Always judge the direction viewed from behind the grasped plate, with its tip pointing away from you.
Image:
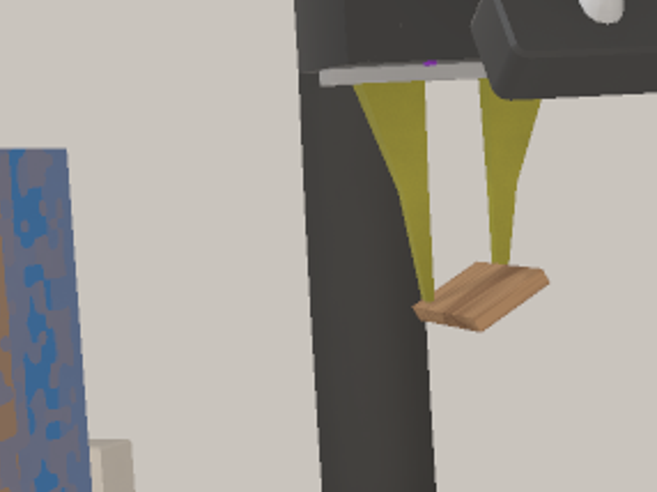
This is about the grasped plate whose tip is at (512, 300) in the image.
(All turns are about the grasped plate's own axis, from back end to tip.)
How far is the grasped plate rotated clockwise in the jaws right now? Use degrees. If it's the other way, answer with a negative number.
28.8

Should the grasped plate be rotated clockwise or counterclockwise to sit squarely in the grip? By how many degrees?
counterclockwise, 28.8°
